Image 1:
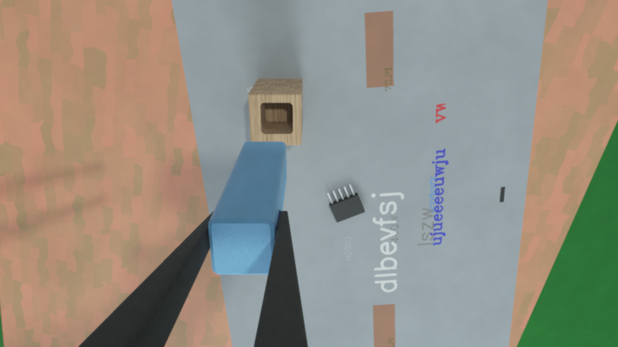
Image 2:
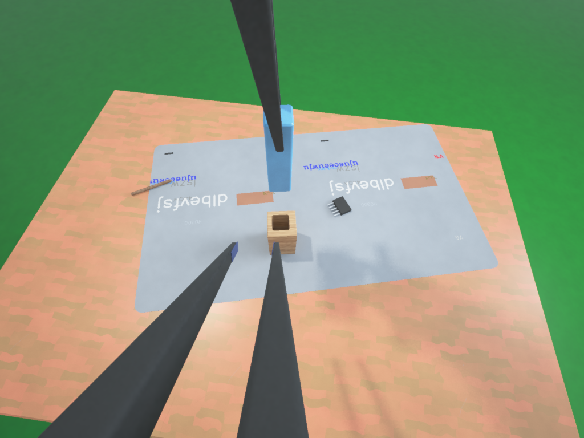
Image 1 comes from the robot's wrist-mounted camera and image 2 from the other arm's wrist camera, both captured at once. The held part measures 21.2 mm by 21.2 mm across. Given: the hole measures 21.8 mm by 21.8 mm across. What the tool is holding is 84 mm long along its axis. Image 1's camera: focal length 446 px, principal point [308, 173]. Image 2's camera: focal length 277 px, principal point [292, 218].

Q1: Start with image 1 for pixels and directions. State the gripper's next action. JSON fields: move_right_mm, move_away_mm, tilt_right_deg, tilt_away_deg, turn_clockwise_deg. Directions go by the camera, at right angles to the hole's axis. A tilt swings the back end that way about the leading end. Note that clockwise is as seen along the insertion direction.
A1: {"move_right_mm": 0.0, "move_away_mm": 0.0, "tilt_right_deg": 0, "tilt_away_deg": 0, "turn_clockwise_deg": 0}
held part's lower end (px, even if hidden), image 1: [265, 160]
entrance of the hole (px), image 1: [276, 118]
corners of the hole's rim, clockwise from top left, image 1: [260, 102], [292, 102], [293, 134], [261, 134]
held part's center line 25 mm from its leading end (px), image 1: [260, 180]
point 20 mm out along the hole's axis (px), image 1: [274, 126]
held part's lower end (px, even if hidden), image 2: [279, 183]
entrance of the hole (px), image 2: [280, 222]
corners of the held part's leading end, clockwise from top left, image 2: [269, 175], [288, 175], [289, 191], [270, 191]
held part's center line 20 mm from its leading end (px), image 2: [279, 170]
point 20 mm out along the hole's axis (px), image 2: [280, 214]
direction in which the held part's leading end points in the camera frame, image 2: [-0.03, 0.46, 0.89]
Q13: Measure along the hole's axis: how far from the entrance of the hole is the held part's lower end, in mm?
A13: Can't tell exactly from this far: probably 76 to 107 mm. A closer look would settle it.
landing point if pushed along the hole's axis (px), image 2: [280, 222]
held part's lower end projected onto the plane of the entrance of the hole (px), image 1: [276, 118]
